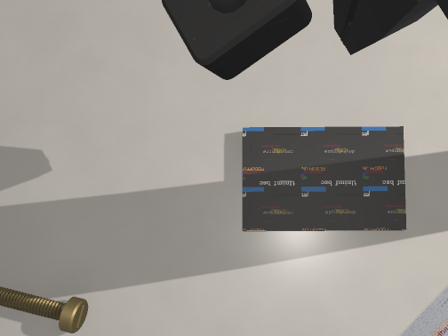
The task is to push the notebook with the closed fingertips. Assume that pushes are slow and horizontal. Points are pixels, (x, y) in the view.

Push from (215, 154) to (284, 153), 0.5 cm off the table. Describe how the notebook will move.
It slides, and turns clockwise by about 10° (seen from above).
